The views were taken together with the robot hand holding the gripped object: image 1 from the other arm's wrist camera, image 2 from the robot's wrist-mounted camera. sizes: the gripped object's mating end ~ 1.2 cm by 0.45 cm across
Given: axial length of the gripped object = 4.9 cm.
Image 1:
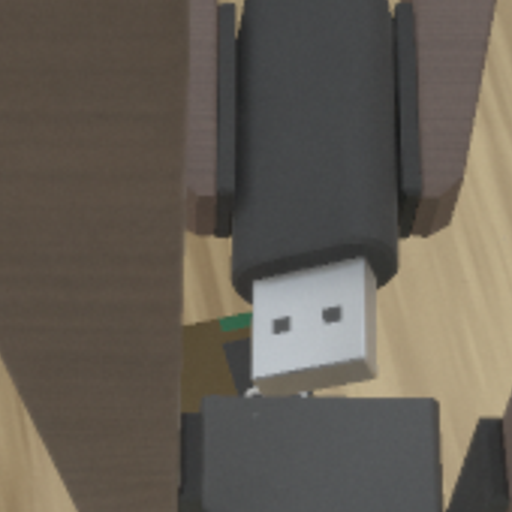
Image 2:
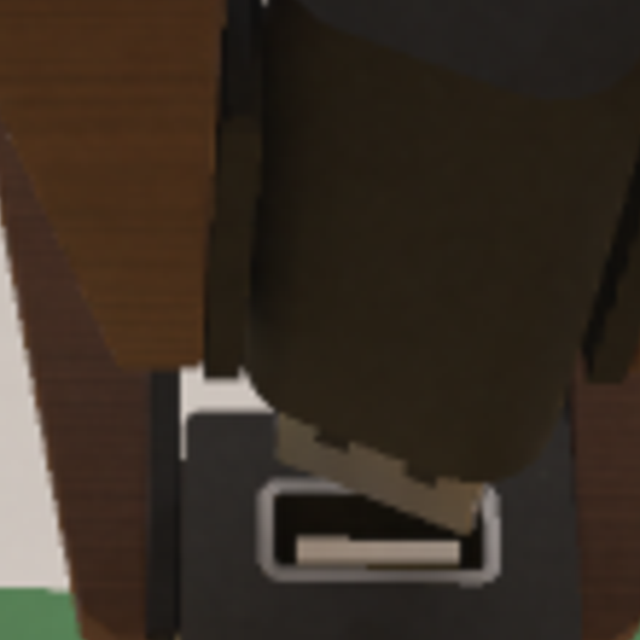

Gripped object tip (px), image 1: (313, 380)
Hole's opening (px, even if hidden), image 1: (312, 434)
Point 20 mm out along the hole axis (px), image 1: (309, 265)
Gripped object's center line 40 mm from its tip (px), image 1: (313, 61)
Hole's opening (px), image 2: (379, 531)
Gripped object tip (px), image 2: (384, 466)
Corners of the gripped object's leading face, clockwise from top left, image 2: (302, 396), (497, 472), (468, 538), (272, 460)
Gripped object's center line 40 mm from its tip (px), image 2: (448, 95)
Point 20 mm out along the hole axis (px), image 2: (410, 381)
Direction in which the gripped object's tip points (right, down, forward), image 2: [0.05, 0.42, 0.91]
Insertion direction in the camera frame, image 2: [0.03, 0.42, 0.91]
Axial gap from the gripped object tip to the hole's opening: 5 mm
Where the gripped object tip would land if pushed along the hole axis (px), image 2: (377, 502)
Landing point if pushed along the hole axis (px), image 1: (314, 426)

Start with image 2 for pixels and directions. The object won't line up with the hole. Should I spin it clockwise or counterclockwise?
Spin it 24° counterclockwise.

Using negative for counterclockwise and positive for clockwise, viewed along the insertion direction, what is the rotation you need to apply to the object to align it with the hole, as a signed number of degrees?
-24°

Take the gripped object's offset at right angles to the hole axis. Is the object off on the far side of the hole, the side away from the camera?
Yes

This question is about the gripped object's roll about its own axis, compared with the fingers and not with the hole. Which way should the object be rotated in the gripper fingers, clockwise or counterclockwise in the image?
Counterclockwise

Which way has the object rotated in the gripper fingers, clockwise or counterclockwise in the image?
Clockwise

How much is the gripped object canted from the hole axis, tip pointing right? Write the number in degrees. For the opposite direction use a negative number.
1
